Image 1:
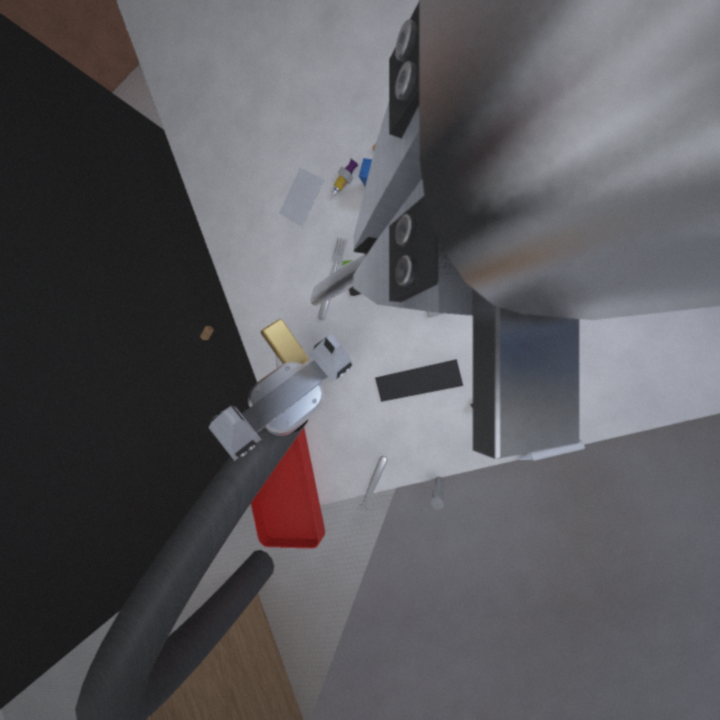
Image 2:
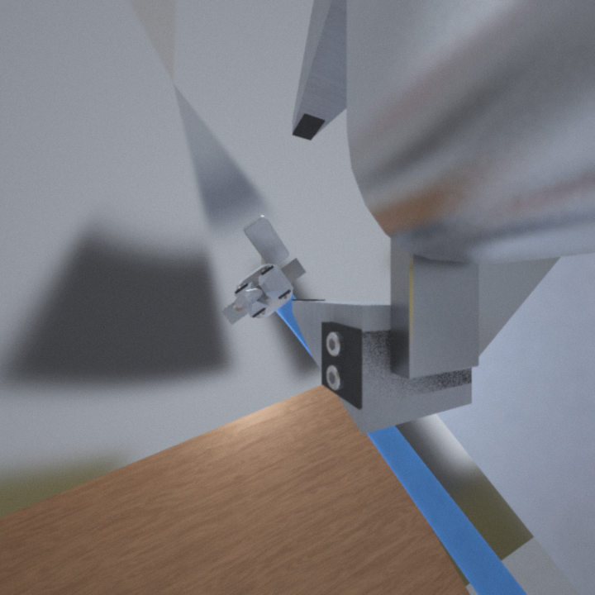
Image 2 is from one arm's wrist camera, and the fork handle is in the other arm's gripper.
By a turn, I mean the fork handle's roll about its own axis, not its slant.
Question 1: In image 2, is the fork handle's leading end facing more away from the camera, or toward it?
Toward

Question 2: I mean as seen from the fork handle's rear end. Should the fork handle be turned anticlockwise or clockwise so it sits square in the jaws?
Anticlockwise

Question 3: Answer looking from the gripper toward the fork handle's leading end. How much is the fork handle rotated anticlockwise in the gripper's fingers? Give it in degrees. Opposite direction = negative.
-17

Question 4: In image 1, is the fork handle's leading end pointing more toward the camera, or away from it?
Away

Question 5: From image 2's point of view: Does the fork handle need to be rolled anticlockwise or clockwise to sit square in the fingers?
Clockwise

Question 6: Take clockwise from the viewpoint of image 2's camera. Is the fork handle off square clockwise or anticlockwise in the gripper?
Anticlockwise
